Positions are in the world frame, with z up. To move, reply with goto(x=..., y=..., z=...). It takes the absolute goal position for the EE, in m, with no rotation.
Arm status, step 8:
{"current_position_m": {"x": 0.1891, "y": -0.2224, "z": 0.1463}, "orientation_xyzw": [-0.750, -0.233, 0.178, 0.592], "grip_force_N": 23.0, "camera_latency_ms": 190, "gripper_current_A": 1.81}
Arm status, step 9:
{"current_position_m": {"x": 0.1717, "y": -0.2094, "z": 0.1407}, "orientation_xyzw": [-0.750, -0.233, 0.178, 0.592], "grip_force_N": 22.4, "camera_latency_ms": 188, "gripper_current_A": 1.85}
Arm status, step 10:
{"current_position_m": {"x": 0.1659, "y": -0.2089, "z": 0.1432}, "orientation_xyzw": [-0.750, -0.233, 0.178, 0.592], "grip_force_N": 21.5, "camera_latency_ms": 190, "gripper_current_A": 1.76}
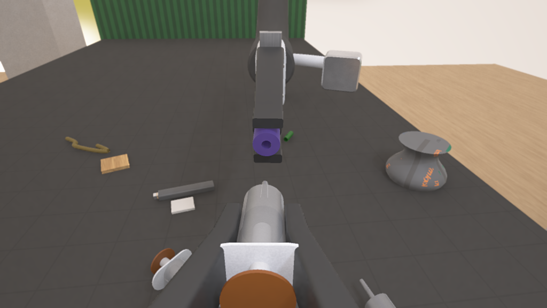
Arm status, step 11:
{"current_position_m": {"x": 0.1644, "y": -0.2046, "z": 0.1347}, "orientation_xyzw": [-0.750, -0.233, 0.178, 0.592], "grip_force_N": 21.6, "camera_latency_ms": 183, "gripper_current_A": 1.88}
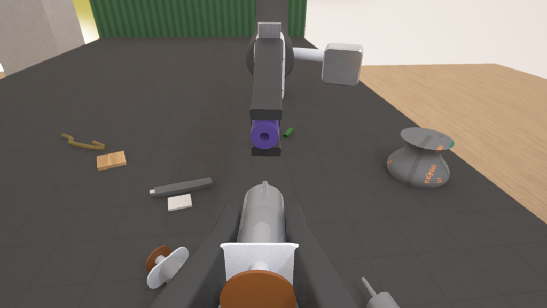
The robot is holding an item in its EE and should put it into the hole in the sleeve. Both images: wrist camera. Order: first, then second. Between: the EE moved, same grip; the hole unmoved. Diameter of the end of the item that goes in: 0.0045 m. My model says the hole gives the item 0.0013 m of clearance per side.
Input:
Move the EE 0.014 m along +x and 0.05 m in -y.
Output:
goto(x=0.1784, y=-0.2546, z=0.1347)
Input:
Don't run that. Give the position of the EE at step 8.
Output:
{"x": 0.1891, "y": -0.2224, "z": 0.1463}
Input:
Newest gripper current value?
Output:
1.88 A
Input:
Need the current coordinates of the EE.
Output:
{"x": 0.1644, "y": -0.2046, "z": 0.1347}
